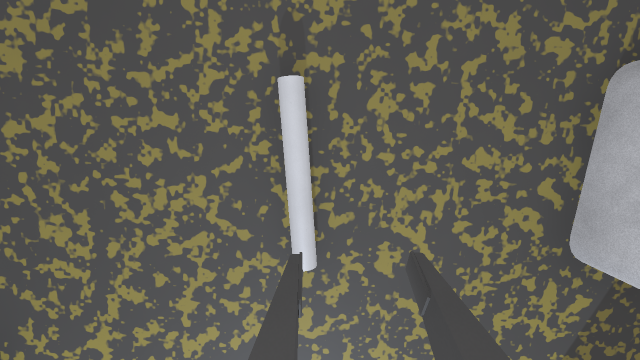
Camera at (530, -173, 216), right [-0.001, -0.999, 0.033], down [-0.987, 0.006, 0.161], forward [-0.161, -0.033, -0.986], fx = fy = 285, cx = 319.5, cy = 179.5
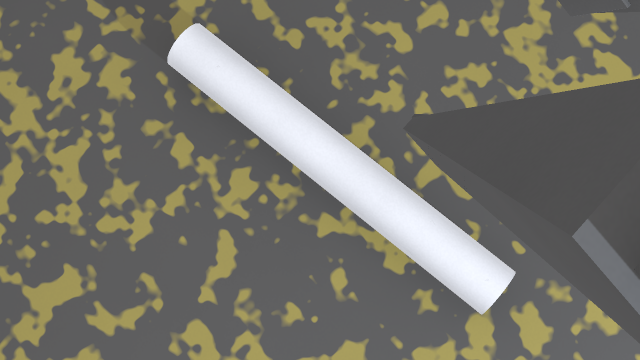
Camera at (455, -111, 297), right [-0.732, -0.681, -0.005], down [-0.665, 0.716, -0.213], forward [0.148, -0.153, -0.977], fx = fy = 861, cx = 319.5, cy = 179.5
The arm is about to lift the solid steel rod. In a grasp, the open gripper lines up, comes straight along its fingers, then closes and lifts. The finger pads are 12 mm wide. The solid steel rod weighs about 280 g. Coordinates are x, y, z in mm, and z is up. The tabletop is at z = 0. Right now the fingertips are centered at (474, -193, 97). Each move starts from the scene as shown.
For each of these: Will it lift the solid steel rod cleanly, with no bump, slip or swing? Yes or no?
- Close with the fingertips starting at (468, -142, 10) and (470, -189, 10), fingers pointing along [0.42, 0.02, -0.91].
Yes
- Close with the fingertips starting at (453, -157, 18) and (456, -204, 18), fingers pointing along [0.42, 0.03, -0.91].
No
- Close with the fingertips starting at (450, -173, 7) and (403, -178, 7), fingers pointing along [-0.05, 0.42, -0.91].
No
